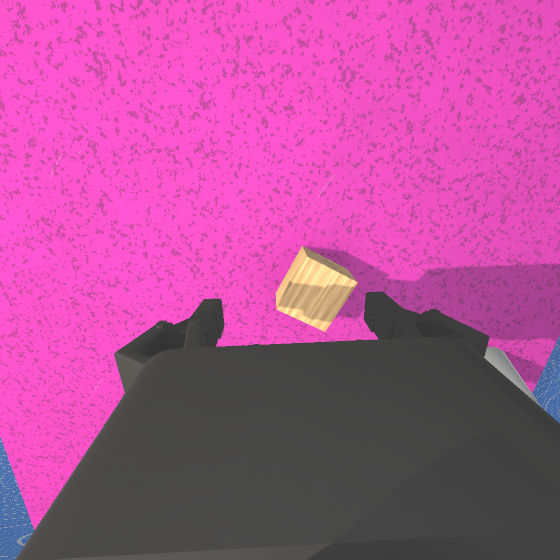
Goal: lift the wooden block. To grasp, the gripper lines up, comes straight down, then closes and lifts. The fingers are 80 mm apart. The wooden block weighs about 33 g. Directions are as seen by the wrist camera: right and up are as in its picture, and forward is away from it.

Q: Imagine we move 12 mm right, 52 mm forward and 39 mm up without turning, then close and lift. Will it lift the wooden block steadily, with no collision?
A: No

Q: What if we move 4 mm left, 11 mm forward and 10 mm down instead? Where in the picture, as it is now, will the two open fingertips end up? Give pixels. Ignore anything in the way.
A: [220, 327] and [352, 321]

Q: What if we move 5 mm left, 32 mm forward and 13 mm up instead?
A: [225, 288] and [344, 283]
